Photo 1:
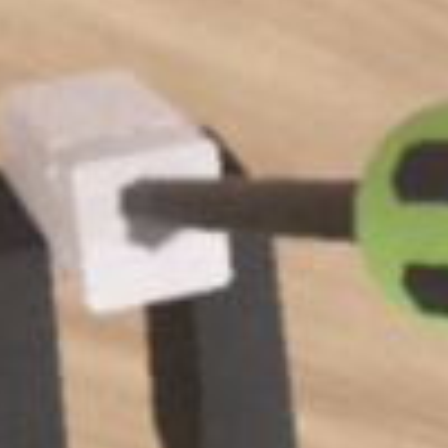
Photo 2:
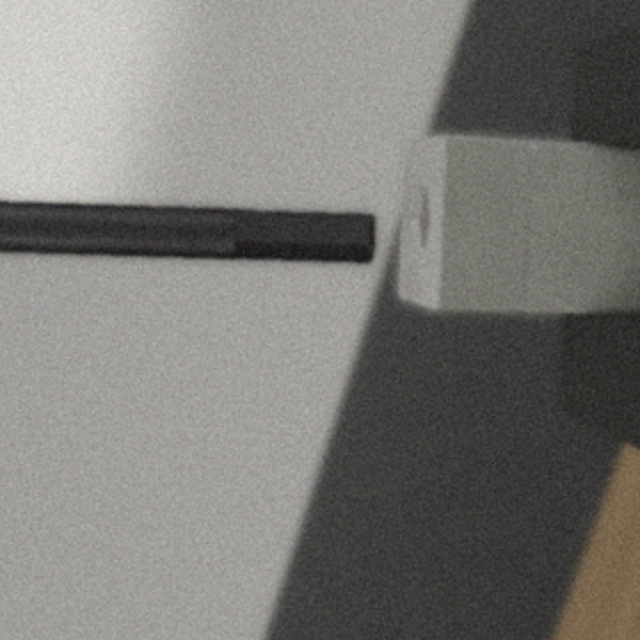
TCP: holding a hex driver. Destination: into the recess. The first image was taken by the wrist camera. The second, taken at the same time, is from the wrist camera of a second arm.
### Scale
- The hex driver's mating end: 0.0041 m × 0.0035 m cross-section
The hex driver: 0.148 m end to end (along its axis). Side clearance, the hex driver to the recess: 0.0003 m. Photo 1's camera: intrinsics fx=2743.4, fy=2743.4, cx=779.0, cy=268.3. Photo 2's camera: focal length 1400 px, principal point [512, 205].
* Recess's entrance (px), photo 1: [152, 226]
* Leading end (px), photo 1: [139, 201]
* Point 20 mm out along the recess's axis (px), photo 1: [235, 305]
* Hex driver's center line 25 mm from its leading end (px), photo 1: [226, 205]
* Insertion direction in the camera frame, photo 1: [-0.50, -0.31, 0.81]
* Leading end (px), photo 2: [375, 238]
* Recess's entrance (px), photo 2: [420, 220]
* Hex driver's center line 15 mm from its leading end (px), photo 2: [171, 232]
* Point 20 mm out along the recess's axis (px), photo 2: [133, 207]
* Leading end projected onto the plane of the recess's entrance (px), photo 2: [409, 239]
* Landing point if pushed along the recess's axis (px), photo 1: [130, 192]

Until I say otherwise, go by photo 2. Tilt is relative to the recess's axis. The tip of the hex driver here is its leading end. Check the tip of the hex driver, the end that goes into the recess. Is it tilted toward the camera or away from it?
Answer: Toward the camera

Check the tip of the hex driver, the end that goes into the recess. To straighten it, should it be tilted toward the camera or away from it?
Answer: Away from it

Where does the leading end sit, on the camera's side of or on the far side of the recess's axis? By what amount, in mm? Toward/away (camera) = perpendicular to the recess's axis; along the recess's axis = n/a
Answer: 3.3 mm to the far side

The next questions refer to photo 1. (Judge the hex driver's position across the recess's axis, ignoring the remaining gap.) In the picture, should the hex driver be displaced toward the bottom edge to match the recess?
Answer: Yes

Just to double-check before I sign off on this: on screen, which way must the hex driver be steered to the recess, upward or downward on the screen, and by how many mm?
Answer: Downward, 3.2 mm
